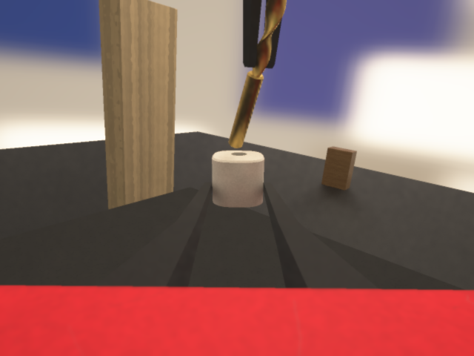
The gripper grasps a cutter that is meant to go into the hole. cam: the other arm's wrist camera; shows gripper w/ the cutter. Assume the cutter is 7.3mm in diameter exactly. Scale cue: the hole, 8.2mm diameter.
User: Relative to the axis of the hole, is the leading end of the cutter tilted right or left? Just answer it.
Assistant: left

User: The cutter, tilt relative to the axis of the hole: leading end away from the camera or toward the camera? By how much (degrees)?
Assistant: 24° away

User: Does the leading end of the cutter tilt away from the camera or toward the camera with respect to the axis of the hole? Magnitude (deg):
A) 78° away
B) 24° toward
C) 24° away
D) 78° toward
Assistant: C

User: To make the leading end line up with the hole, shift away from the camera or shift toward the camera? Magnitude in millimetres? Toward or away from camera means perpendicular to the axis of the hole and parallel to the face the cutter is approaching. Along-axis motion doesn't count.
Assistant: Hard to tell from this view: somewhere between 8 mm toward and 2 mm away. A closer look or another angle would help.

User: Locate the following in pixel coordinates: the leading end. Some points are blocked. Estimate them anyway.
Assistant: (235, 144)

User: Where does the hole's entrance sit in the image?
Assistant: (238, 153)

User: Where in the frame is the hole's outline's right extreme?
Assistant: (247, 154)

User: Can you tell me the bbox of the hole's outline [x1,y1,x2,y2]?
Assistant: [230, 152, 247, 155]

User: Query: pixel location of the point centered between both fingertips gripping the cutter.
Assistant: (258, 67)

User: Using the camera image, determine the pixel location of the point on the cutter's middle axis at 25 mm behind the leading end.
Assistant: (248, 100)

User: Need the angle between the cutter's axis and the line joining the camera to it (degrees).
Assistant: 56

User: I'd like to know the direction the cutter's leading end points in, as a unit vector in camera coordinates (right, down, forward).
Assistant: [-0.24, 0.72, 0.65]

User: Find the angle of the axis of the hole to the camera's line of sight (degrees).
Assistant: 78

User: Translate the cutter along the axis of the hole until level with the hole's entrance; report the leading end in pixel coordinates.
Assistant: (235, 153)

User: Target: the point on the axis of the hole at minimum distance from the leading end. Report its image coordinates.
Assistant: (239, 145)
